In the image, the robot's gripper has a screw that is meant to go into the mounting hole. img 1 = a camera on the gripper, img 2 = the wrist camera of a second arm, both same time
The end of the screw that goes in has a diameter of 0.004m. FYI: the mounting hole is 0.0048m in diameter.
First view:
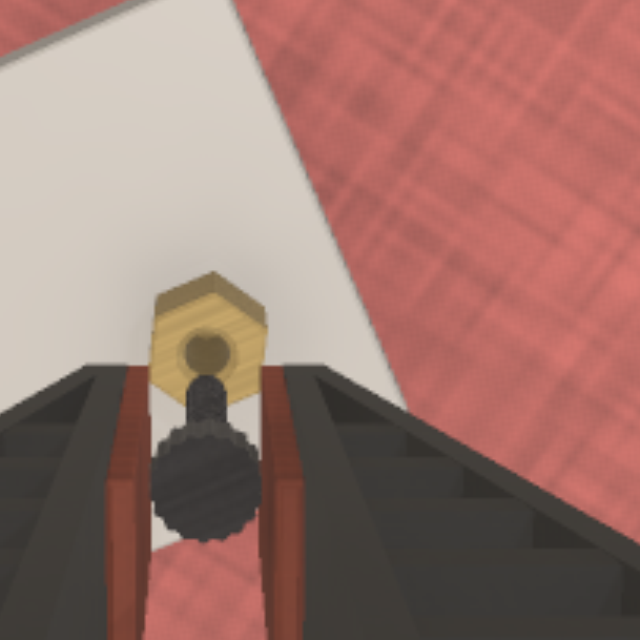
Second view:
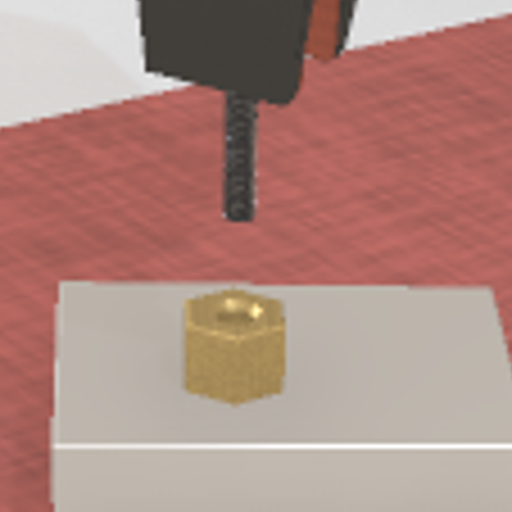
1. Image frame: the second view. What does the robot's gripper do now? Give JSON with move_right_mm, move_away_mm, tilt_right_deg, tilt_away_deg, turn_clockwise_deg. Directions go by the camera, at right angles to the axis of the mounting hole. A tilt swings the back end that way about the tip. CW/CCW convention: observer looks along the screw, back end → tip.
{"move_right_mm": -0.3, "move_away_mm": 0.0, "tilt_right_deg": 0, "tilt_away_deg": 0, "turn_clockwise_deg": 0}
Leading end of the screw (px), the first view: (206, 392)
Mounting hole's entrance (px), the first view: (207, 356)
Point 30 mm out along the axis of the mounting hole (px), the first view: (207, 458)
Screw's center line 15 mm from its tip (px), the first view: (206, 447)
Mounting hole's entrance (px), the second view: (234, 311)
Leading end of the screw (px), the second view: (239, 216)
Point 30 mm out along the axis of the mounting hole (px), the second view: (238, 83)
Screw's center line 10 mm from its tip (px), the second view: (240, 139)
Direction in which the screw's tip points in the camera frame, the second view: [-0.11, 0.85, 0.52]
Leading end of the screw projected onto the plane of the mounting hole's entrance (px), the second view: (237, 312)
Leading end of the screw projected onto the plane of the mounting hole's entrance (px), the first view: (206, 353)

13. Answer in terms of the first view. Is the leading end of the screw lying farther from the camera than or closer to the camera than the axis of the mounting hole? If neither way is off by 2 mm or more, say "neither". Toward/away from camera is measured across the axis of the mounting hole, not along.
neither
